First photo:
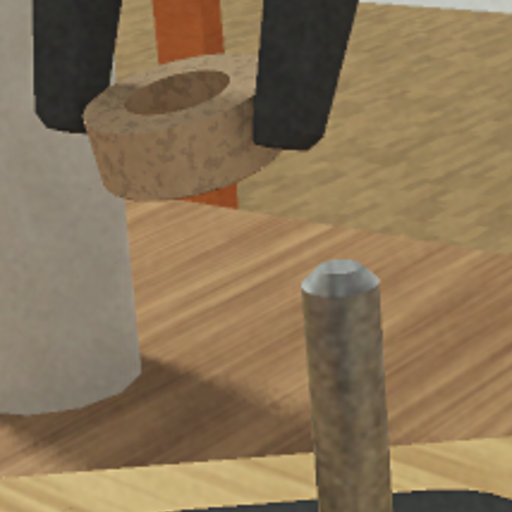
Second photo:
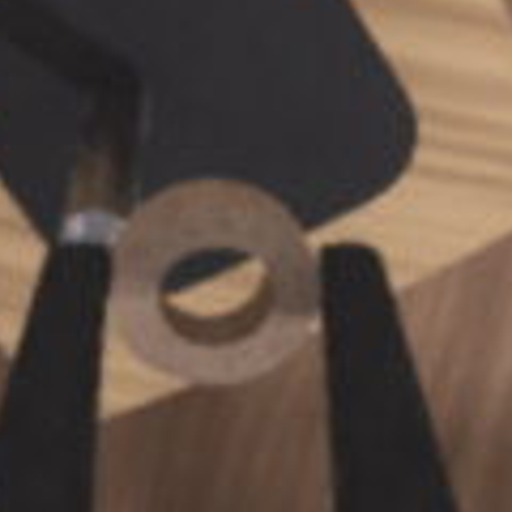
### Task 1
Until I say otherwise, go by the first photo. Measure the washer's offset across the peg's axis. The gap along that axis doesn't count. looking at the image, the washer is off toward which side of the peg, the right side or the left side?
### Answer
the left side
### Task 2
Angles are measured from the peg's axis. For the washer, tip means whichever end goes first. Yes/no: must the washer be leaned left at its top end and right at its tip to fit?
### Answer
no
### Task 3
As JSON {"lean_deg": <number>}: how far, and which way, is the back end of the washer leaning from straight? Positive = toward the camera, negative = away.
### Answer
{"lean_deg": 6.2}
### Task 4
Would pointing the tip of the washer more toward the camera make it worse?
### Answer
No
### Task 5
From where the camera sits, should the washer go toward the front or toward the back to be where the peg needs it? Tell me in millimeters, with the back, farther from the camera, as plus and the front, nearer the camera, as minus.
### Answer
-0.9 mm
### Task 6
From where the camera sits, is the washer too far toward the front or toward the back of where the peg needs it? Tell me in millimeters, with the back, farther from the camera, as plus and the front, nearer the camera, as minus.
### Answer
+0.9 mm
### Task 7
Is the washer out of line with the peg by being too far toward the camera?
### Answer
No
